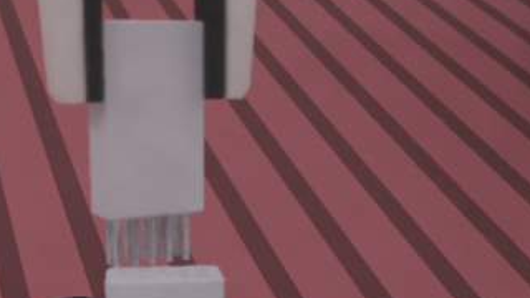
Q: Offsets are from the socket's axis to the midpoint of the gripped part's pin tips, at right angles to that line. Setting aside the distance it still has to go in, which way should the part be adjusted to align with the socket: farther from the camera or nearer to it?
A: Nearer
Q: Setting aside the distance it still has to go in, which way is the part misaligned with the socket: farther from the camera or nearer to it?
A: Farther
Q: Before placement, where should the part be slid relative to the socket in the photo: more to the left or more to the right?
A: It should be slid more to the right.
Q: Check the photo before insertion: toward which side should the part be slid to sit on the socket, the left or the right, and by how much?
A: The right, 2.0 mm
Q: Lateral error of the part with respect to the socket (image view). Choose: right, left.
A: Left
